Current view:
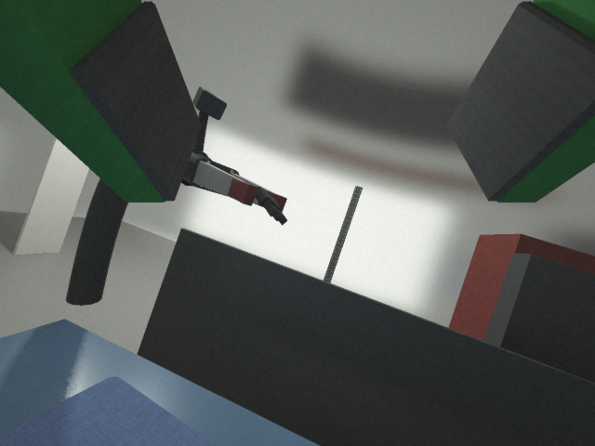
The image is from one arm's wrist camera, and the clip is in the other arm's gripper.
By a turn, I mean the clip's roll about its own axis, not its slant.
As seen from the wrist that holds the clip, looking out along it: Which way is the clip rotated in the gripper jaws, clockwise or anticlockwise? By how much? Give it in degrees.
18° anticlockwise
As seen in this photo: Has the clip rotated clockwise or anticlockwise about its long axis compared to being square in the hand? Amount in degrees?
18° clockwise
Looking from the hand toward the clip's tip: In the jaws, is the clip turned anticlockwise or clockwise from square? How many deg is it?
18° anticlockwise
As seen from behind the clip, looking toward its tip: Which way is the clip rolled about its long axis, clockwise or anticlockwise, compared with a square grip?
Anticlockwise
